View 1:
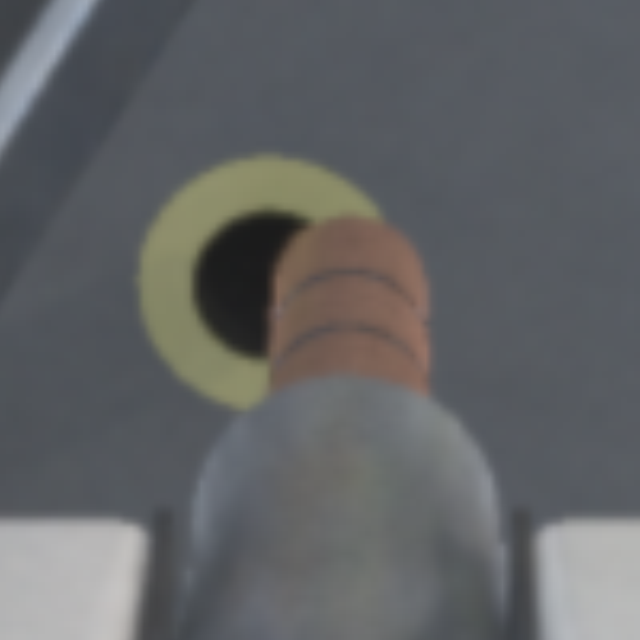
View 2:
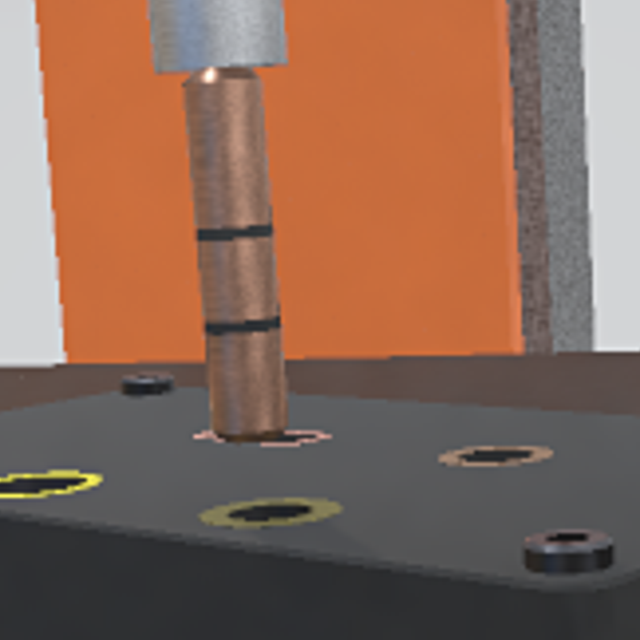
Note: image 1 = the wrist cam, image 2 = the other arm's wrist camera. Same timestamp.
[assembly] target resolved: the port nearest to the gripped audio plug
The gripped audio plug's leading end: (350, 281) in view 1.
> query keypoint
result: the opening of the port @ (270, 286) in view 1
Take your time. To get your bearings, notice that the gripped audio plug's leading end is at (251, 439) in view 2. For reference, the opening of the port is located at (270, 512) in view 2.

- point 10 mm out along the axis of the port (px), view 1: (262, 357)
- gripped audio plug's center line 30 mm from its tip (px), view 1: (346, 520)
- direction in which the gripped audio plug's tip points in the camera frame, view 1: [-0.01, -0.40, 0.92]
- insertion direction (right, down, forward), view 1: [0.00, -0.41, 0.91]
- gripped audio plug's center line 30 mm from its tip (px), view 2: (220, 68)
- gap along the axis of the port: 6 mm
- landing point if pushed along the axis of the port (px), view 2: (256, 505)
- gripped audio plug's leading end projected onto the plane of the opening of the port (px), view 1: (352, 244)

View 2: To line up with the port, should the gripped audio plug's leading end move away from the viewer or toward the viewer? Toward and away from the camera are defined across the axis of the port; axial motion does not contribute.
toward

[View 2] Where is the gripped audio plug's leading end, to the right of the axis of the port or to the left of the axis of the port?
left

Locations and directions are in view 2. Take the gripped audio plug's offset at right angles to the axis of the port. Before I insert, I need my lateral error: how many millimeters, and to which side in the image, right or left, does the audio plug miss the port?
1 mm, left

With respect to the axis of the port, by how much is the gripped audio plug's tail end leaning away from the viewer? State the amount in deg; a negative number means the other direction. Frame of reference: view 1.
-1
